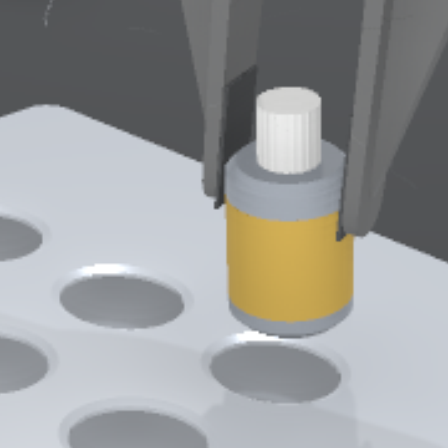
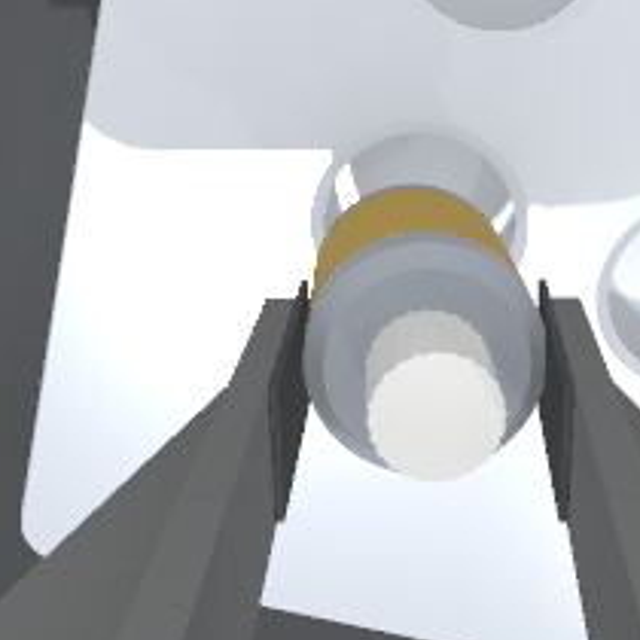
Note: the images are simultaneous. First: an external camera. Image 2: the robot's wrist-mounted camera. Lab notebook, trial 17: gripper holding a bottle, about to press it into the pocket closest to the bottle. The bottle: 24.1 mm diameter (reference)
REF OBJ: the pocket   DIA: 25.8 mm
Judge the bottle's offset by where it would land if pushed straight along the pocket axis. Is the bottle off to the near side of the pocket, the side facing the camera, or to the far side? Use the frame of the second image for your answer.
far
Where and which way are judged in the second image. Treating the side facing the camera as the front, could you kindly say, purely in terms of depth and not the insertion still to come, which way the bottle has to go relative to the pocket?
Toward the front
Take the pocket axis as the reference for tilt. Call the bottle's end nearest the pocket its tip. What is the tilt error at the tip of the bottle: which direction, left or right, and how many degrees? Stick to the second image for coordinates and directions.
Left, 4°
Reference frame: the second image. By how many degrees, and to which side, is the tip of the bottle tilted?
4° to the left
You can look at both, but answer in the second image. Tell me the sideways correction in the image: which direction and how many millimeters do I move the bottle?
Right, 0.9 mm
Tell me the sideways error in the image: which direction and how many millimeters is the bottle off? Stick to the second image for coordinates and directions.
Left, 0.9 mm
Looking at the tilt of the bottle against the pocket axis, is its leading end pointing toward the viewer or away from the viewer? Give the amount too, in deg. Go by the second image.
away, 7°
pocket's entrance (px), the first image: [275, 366]
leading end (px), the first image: [291, 311]
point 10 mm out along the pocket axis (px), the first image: [280, 321]
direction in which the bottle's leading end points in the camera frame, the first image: [0.03, 0.87, 0.49]
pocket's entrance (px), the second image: [419, 226]
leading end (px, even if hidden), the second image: [410, 275]
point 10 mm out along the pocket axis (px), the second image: [418, 253]
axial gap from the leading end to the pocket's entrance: 11.5 mm
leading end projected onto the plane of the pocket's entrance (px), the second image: [412, 243]
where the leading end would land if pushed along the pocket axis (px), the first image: [285, 363]
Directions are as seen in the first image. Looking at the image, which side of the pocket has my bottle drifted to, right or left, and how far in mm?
Right, 1.8 mm
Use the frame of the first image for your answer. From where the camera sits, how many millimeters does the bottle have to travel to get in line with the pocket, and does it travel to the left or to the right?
1.8 mm, to the left
